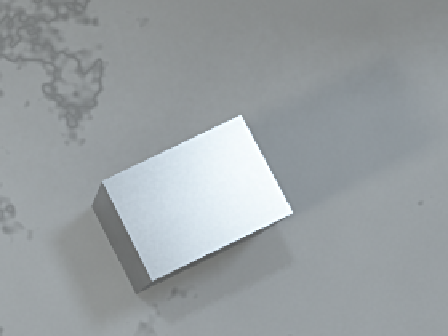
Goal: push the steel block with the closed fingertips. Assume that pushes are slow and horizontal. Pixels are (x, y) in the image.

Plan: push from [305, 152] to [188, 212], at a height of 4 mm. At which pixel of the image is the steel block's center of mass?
[185, 209]

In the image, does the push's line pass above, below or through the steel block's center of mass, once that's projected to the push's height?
Through it

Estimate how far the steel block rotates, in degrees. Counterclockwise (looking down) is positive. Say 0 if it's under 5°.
0
